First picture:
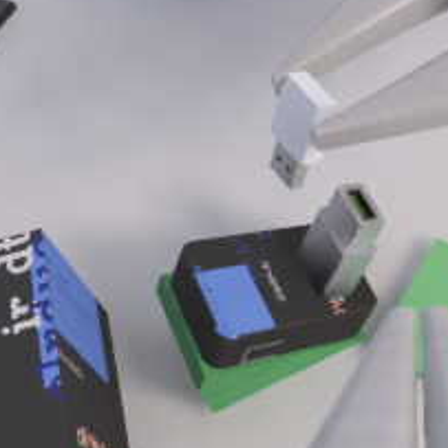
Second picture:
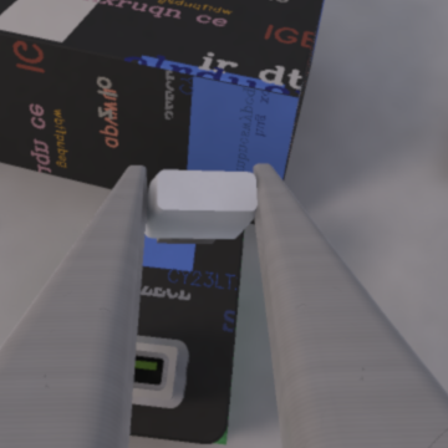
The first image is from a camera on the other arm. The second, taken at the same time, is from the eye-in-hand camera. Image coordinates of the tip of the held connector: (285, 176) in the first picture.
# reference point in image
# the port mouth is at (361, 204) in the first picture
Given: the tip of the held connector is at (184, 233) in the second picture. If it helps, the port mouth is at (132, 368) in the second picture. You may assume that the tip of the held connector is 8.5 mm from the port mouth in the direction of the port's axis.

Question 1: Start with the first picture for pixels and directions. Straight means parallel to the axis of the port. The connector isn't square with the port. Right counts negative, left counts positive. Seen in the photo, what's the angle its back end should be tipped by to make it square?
-6°

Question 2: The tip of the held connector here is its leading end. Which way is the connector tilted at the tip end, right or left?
Right

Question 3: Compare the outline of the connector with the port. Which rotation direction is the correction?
Clockwise

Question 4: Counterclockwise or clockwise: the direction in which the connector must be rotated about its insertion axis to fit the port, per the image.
clockwise

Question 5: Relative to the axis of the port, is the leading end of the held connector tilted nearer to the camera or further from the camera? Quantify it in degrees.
5° nearer

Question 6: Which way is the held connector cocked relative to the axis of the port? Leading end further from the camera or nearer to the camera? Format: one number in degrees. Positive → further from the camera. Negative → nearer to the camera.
-5

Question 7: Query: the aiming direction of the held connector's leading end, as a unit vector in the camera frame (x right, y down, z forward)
[-0.33, 0.74, 0.59]

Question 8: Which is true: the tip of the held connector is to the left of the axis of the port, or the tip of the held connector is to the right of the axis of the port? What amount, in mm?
25 mm left

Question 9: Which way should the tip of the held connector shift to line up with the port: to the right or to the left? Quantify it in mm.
25 mm right

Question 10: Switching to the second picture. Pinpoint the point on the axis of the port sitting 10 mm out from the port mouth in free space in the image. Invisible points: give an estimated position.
(127, 367)

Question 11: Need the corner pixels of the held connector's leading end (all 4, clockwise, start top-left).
(156, 222), (212, 223), (212, 244), (156, 243)

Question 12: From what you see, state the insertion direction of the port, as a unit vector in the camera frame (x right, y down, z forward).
[-0.02, 0.41, 0.91]

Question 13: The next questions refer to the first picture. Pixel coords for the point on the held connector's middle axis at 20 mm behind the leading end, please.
(301, 124)

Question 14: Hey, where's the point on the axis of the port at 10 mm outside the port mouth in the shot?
(372, 183)

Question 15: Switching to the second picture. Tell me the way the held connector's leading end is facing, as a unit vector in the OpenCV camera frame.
[-0.15, 0.40, 0.90]

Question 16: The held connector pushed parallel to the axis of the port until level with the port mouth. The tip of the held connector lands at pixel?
(185, 241)

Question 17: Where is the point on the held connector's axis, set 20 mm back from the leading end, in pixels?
(197, 209)

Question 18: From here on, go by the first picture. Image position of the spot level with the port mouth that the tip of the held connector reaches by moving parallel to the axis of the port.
(277, 195)

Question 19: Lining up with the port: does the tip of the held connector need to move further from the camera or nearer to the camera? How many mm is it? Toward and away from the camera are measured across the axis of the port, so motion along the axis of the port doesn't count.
13 mm further

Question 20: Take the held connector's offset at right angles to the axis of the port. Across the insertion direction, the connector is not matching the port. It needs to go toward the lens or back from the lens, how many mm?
Back from the lens, 13 mm.

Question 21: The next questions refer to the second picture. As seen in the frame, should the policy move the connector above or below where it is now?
Below
